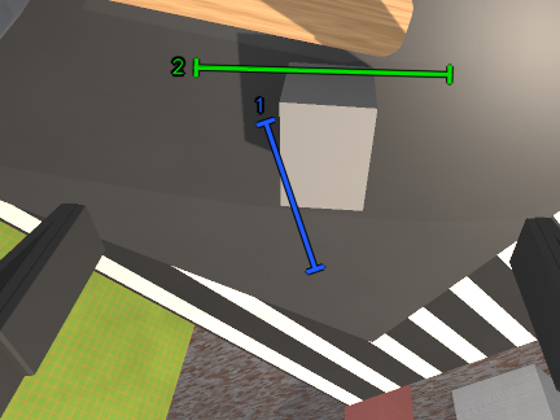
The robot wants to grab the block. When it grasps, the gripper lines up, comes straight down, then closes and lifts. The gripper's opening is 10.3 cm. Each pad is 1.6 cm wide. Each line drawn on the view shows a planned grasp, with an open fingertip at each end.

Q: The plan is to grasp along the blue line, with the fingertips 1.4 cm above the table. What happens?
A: A finger catches its edge, and pushes it aside.
